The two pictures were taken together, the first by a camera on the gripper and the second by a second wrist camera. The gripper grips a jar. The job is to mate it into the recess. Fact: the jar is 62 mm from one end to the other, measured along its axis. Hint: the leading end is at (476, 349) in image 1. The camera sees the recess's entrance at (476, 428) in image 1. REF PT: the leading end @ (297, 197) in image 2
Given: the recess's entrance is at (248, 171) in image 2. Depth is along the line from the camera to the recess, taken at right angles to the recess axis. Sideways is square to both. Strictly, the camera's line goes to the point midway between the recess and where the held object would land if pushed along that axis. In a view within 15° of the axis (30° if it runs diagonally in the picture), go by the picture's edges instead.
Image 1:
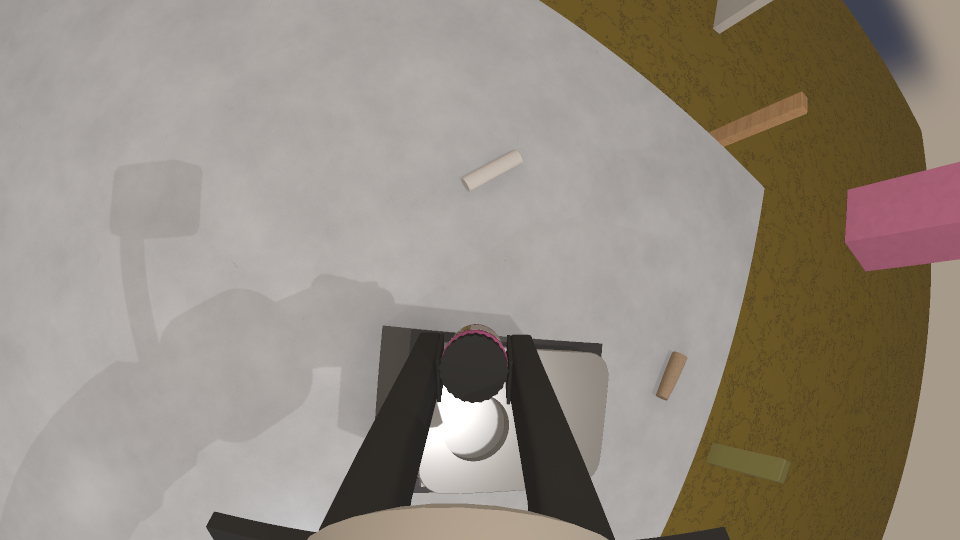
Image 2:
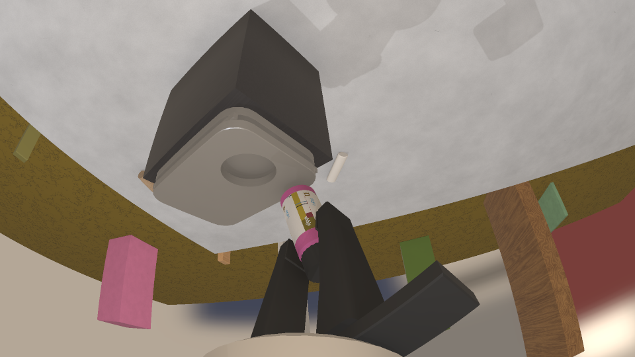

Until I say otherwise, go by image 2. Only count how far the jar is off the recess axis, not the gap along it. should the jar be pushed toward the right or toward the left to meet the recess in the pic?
toward the left

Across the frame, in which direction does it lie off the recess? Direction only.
right
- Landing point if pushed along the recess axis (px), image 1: (472, 349)

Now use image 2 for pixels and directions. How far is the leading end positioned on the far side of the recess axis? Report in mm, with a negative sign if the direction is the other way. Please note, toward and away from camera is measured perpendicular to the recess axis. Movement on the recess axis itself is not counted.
23.9

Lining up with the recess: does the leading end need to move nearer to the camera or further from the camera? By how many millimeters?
Nearer, 23.9 mm
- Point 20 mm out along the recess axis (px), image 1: (491, 437)
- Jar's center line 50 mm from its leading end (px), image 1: (474, 364)

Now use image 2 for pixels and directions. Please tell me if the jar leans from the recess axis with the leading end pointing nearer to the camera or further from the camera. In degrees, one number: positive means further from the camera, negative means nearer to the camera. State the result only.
18

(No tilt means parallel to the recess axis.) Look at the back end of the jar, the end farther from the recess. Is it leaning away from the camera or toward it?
Toward it

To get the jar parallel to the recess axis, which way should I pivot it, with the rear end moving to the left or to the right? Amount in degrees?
Left, 11 degrees
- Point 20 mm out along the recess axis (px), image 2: (247, 199)
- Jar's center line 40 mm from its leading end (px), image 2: (315, 241)
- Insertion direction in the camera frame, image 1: [-0.34, 0.10, 0.93]
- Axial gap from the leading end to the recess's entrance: 4.8 mm
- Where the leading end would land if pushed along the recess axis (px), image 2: (297, 191)
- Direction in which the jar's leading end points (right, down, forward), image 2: [-0.31, -0.60, 0.73]
